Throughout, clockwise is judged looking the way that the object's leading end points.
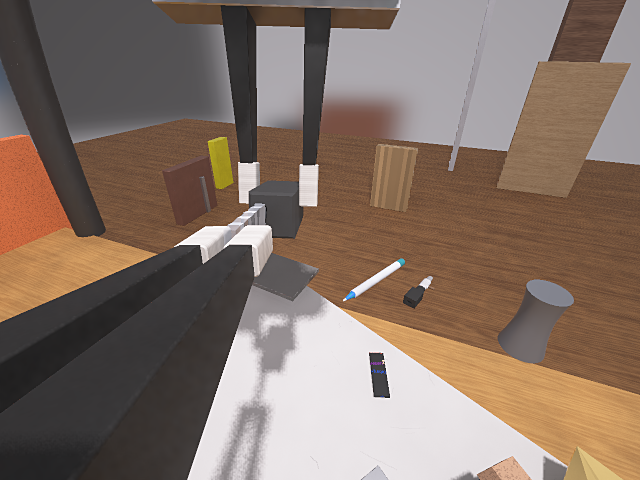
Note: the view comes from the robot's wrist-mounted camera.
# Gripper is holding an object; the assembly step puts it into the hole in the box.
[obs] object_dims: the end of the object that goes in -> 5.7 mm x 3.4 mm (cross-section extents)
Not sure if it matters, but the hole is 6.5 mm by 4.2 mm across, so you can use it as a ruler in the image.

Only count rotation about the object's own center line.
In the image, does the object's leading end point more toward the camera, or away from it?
Away
